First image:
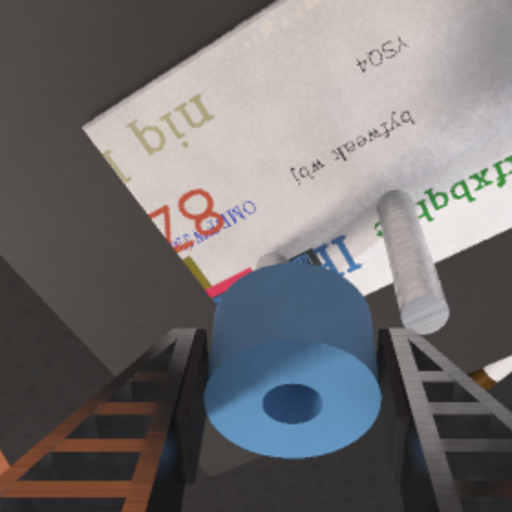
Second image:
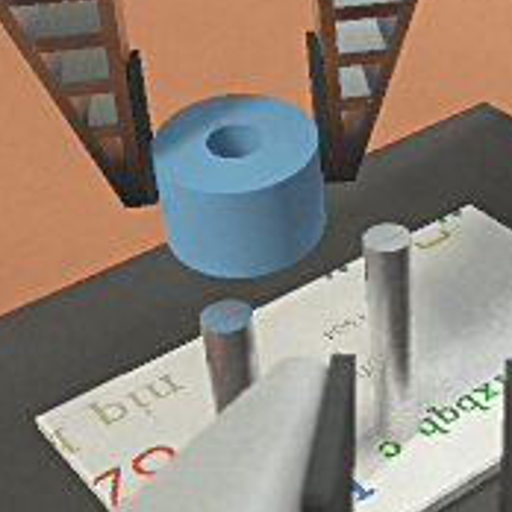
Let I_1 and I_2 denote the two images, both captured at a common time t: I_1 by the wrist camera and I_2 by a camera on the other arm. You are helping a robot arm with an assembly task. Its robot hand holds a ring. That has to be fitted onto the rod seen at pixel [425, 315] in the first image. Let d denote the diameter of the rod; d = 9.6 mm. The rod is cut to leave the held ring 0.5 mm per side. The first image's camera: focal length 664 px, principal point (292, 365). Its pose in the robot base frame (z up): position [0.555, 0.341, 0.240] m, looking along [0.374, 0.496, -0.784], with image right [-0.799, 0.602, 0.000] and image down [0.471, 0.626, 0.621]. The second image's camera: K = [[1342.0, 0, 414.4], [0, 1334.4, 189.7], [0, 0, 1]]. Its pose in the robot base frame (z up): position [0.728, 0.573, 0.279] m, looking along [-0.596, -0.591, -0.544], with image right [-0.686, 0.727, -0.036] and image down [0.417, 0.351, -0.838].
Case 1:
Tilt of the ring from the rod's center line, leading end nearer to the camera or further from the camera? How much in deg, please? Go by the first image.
6 degrees nearer
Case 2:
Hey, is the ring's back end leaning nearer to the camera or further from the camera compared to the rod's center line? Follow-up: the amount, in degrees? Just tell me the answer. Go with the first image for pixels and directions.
6 degrees further
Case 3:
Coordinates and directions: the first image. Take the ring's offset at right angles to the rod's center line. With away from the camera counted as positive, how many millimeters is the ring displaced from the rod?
-6.3 mm
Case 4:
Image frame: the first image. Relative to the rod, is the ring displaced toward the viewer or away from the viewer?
Toward the viewer
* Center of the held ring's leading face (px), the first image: (292, 325)
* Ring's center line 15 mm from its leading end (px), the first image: (292, 381)
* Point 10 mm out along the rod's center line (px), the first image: (433, 344)
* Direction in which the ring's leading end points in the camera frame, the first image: [0.00, -0.71, 0.71]
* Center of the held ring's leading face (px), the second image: (246, 224)
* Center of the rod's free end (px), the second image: (386, 237)
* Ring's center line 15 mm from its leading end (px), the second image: (238, 164)
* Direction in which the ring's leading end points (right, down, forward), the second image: [0.02, 0.77, 0.64]
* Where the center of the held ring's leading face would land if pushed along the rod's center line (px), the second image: (249, 250)
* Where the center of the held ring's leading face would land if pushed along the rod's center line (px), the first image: (292, 308)
